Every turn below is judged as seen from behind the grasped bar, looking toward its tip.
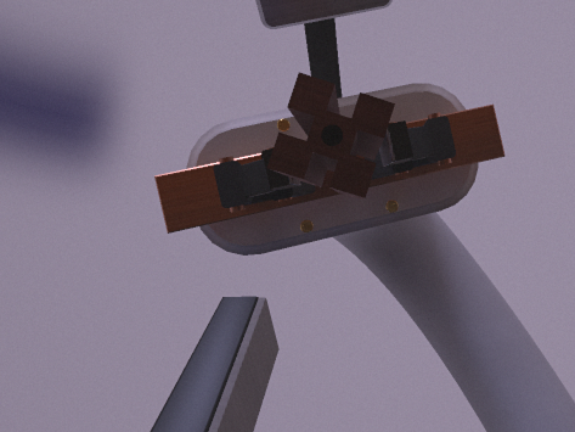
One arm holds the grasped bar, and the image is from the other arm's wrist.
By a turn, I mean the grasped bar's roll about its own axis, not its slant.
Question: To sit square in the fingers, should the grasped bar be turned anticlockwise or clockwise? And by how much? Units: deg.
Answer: Clockwise, 30°
